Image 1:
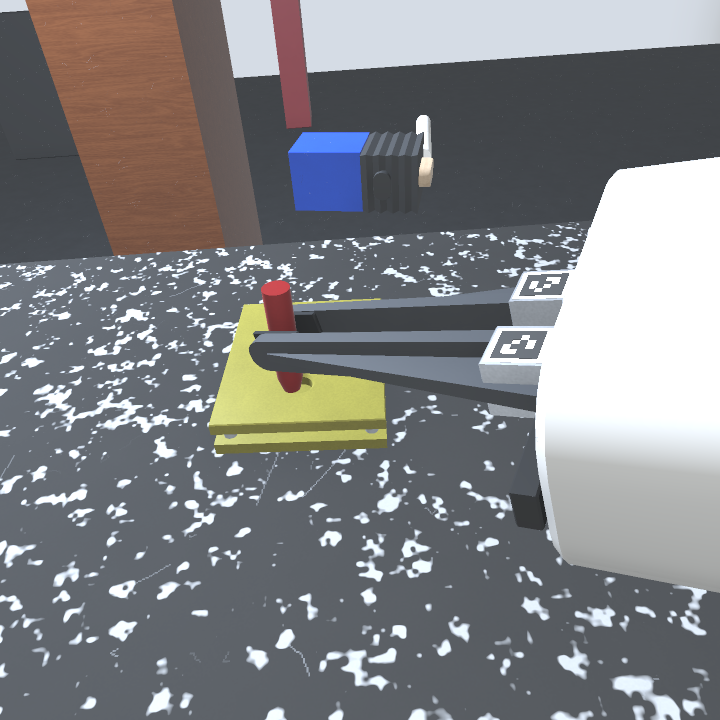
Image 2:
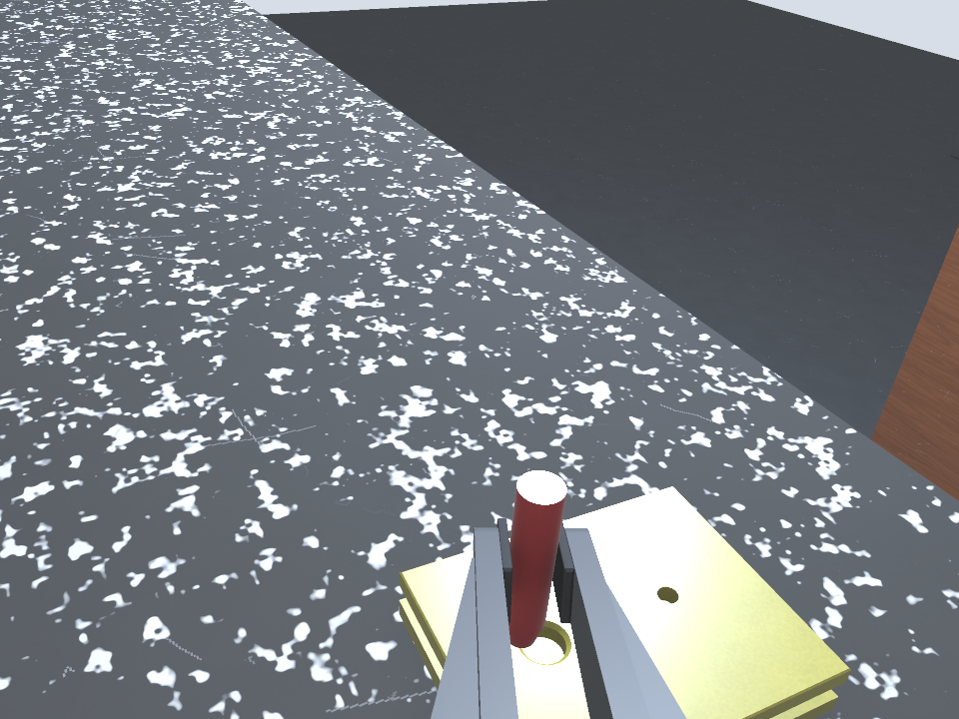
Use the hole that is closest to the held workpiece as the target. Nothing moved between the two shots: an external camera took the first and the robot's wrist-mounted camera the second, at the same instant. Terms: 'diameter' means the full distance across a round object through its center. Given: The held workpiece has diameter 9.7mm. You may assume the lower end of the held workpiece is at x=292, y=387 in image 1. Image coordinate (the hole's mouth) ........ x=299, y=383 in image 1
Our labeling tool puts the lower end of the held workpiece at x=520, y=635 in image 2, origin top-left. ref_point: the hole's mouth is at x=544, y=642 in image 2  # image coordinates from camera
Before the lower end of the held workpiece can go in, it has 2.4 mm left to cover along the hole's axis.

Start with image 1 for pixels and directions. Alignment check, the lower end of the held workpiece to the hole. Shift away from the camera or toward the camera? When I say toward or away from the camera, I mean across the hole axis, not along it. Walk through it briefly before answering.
Image 1: tip at x=292, y=387, hole at x=299, y=383
Image 2: tip at x=520, y=635, hole at x=544, y=642
Let g be the gap along the axis, d the offset away from image 1's camera, and s the offset to the right in image 1
s ≈ -2.9 mm
In image 1 it looks -1.1 mm out along the axis: 0.77 g + 0.63 d + 0.01 s = -1.1
In image 2 it looks -5.3 mm across the axis (right is positive): 0.66 d + 0.75 s = -5.3
Solving: g = 2.5 mm, d = -4.7 mm
Answer: away

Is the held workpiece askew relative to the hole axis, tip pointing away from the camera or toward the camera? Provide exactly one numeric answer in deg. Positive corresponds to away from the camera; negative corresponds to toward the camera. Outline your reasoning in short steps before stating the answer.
Tip at x=292, y=387
30 mm back along its center line: x=281, y=321
If it were straight, that would be at x=281, y=321
The difference has a component of 0.0 px away from the camera
At about 1.58 px/mm, that's 0.0 / 1.58 = 0.0 mm
Its back end leans asin(0.0 / 30) = 0° that way
Answer: 0

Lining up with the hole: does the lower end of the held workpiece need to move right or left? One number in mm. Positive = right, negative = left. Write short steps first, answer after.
Tip at x=292, y=387, hole at x=299, y=383
Gap along the axis ≈ 2.4 mm
Pushed straight in, it lands at x=292, y=392
Its miss has a component of 7.6 px left
Scale that way ≈ 2.61 px/mm
Offset = 7.6 / 2.61 = 2.9 mm
Answer: 2.9

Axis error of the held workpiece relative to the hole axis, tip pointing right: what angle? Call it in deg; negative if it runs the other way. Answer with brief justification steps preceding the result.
Tip at x=292, y=387
30 mm back along its center line: x=281, y=321
If it were straight, that would be at x=281, y=321
The difference has a component of 0.0 px right
At about 2.89 px/mm, that's 0.0 / 2.89 = 0.0 mm
Its back end leans asin(0.0 / 30) = 0° that way
Answer: 0
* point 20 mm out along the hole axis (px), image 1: x=292, y=341
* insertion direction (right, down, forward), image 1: [0.05, 0.78, 0.62]
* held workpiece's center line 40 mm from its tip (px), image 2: x=539, y=501
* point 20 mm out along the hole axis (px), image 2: x=554, y=580
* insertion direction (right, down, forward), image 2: [-0.06, 0.83, 0.55]
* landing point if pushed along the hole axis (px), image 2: x=519, y=642

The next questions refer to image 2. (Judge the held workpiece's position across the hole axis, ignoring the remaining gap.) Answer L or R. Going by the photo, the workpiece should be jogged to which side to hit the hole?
R
